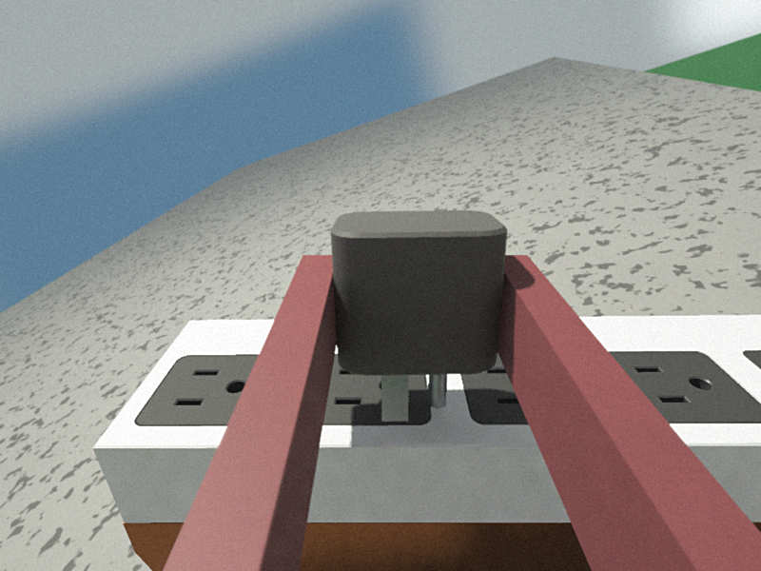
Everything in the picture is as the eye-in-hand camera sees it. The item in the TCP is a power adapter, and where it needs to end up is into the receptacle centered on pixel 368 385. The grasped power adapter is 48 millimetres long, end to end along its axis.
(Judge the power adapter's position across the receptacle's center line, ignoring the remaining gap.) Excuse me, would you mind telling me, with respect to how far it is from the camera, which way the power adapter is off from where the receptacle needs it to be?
Too near the camera
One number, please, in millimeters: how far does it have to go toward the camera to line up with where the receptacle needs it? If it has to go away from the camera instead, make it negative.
-10.5 mm
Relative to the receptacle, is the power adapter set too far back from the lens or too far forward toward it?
Too far forward toward the lens, 10.5 mm.
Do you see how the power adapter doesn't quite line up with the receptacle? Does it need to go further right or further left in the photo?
It needs to go further left.
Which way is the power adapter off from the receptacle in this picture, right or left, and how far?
Right, 12.3 mm
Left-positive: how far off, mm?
-12.3 mm
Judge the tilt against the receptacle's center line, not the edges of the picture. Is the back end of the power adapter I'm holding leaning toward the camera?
No.
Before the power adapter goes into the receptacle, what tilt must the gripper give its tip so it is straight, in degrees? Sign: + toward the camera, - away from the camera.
-6°
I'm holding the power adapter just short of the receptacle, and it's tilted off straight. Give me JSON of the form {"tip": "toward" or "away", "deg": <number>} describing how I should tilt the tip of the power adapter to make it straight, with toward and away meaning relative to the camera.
{"tip": "away", "deg": 6}
